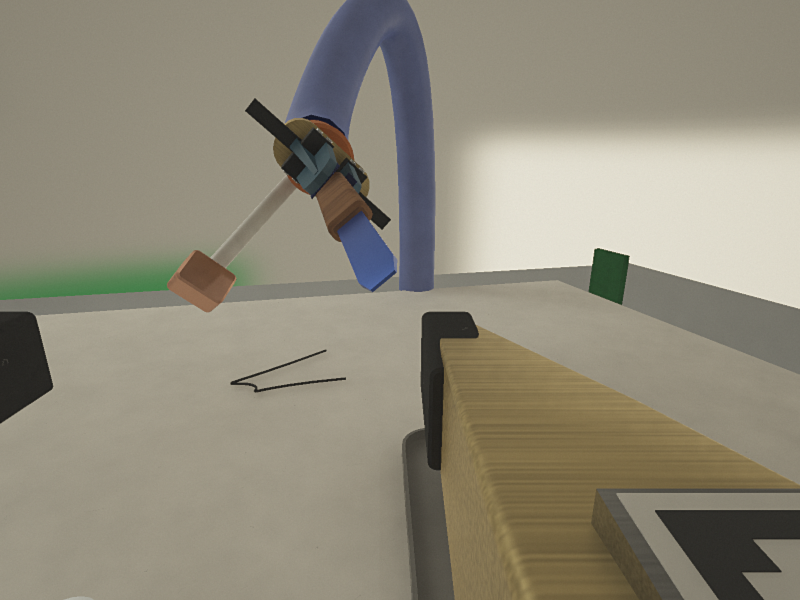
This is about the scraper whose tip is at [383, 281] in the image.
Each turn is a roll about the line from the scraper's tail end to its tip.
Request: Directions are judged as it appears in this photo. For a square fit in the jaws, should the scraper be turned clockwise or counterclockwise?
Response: counterclockwise
